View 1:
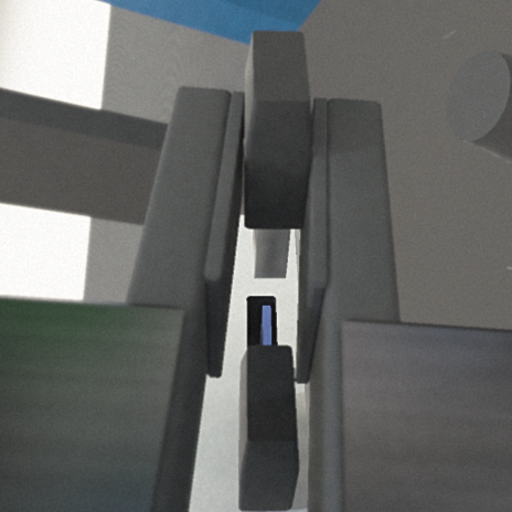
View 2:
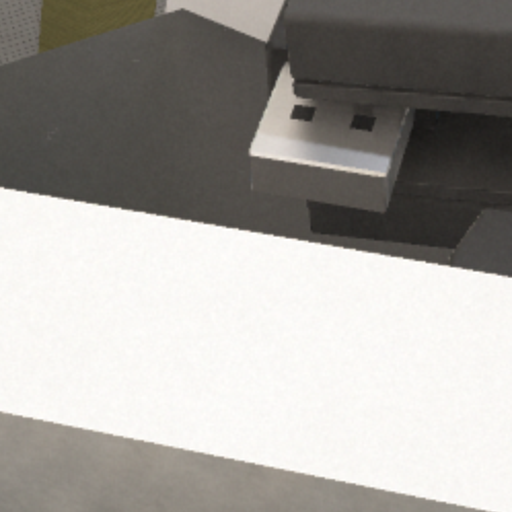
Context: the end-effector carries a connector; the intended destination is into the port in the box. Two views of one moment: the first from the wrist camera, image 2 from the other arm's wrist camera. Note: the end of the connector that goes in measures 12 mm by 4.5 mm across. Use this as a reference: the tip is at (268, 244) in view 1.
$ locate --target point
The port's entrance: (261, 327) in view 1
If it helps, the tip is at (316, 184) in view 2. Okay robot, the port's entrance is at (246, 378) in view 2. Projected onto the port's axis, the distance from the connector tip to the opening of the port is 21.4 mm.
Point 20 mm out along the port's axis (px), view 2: (312, 195)
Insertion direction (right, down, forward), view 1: [-0.07, 0.69, 0.72]
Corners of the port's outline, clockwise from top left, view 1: (246, 295), (276, 295), (278, 362), (246, 362)
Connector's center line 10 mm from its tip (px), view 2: (344, 105)
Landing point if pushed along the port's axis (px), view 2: (247, 378)
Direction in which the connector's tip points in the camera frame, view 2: [-0.25, 0.83, -0.50]
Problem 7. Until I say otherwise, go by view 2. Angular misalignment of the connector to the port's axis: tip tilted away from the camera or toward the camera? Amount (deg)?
0 deg
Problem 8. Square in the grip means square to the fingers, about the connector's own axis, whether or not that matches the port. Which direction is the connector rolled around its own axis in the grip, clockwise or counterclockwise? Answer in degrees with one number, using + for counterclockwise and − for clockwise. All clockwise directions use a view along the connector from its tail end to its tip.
+5
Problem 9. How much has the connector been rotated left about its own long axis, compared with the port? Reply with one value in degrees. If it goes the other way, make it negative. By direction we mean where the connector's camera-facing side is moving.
0
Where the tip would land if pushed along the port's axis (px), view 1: (262, 328)
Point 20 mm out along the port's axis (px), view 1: (267, 251)
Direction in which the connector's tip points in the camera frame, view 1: [-0.06, 0.69, 0.72]
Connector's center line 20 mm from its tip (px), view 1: (275, 138)
